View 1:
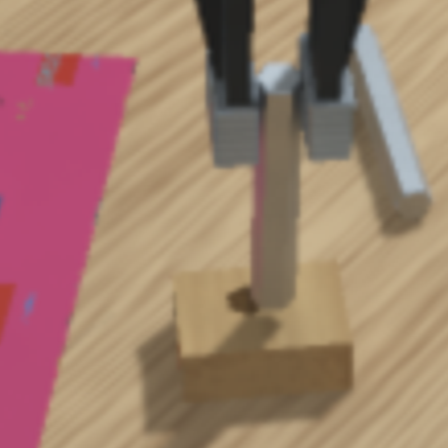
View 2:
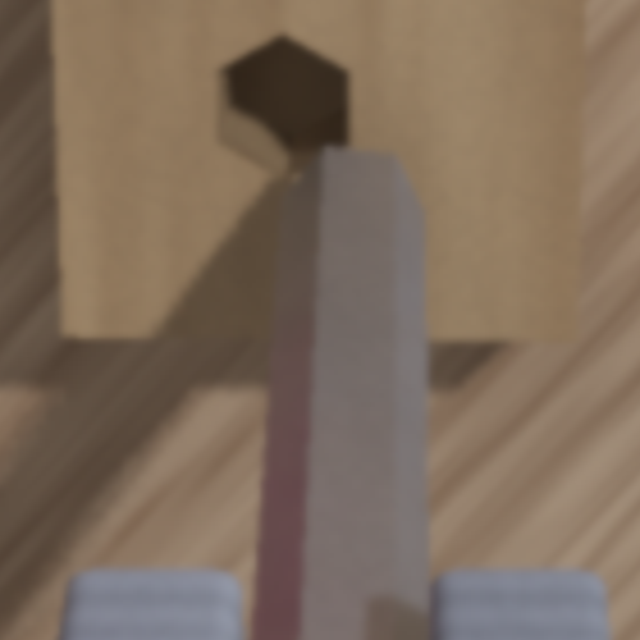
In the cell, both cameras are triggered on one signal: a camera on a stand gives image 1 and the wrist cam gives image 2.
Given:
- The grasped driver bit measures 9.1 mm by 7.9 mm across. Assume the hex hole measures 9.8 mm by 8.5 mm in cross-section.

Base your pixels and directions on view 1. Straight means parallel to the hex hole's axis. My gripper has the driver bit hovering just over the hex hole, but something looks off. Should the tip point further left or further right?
Further right.
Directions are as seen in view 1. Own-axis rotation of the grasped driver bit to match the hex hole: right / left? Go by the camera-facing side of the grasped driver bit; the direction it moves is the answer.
Left
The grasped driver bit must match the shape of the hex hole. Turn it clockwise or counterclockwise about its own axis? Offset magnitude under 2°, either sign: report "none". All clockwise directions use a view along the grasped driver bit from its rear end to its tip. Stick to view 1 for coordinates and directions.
Clockwise
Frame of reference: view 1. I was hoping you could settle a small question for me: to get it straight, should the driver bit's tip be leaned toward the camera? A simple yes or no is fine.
Yes
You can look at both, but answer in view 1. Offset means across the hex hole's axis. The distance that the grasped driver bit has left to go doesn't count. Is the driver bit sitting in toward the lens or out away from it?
in
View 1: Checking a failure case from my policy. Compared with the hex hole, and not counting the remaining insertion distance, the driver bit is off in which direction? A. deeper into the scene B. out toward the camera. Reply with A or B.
B
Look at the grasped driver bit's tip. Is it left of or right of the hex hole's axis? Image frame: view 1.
Right
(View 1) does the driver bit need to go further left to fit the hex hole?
yes
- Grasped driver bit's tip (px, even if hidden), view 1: [273, 297]
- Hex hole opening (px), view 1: [248, 300]
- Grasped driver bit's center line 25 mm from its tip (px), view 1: [275, 216]
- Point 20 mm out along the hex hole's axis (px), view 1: [245, 221]
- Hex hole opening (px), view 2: [283, 107]
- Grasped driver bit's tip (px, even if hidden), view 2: [353, 200]
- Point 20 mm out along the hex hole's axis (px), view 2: [265, 195]
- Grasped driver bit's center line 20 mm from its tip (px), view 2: [348, 367]
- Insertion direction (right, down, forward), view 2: [0.02, -0.32, 0.95]
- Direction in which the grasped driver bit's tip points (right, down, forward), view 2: [0.00, -0.52, 0.86]
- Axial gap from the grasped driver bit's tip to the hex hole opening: 4.3 mm
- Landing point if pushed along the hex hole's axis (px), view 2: [355, 182]
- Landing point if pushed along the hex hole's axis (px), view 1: [273, 313]
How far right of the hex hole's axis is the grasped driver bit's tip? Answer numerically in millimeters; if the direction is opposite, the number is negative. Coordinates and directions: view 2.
5.3
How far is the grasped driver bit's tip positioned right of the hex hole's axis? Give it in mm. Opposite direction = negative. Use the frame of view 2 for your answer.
5.3
